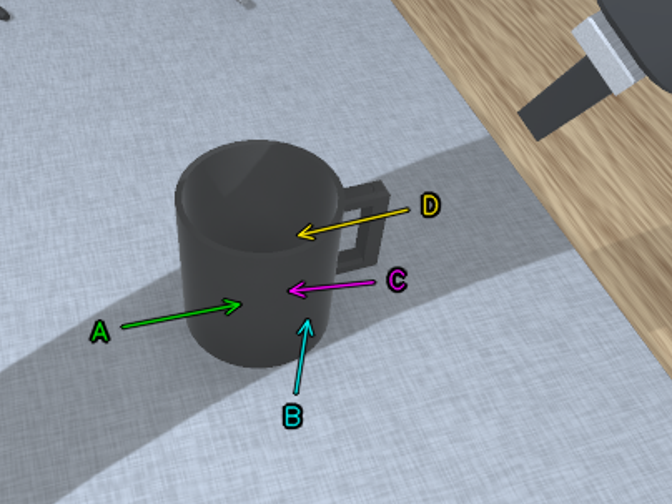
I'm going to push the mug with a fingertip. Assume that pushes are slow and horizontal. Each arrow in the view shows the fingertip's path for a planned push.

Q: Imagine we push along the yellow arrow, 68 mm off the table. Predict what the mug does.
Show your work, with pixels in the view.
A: The push goes from (407, 209) to (299, 235).
In the view, it goes mostly left.
The center of mass is at (269, 262). Projected to the push's height, it's at (270, 221).
The push's line passes below the center of mass.
Pushing left, below the center of mass, turns it clockwise.
Answer: It slides, and turns clockwise by about 15° (seen from above).
